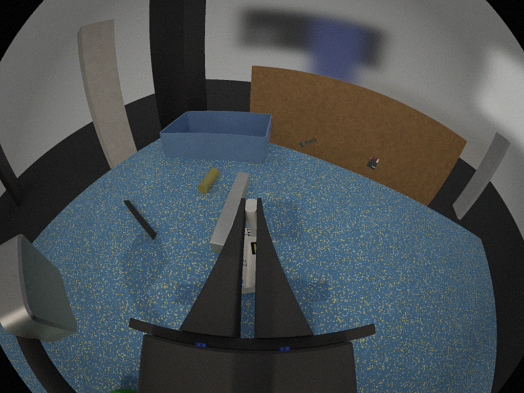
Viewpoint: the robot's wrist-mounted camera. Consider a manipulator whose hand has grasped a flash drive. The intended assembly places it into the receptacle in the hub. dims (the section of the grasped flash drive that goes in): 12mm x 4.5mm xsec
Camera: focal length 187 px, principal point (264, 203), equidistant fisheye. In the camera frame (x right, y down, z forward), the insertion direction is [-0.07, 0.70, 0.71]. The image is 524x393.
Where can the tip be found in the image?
(253, 230)
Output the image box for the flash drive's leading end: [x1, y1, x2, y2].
[250, 225, 256, 236]
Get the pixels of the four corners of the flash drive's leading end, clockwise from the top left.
(251, 225), (256, 225), (256, 236), (250, 236)
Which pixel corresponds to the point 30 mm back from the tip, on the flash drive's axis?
(251, 206)
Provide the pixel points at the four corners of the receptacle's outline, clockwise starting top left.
(250, 242), (256, 241), (258, 254), (252, 254)
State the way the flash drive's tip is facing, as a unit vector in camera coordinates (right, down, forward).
[0.01, 0.69, 0.72]
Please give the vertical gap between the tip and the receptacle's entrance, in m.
0.0155 m
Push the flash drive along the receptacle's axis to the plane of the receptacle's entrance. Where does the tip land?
(253, 240)
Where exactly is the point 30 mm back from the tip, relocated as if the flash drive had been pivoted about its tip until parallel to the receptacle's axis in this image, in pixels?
(254, 206)
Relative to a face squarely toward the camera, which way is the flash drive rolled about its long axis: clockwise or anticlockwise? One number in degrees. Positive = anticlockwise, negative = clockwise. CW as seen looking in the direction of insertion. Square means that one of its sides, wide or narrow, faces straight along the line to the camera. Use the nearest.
-6
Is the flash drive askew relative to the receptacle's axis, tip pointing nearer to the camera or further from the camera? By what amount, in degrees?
Further, 1 deg
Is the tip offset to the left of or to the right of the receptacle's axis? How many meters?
Left, 0.0013 m
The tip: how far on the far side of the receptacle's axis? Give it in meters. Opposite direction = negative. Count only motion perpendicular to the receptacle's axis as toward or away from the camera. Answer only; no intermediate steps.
0.0076
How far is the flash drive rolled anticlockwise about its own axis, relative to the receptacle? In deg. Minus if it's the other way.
-9
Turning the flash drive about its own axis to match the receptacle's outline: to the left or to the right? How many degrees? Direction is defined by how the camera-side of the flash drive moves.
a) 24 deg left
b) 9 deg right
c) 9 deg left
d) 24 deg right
b
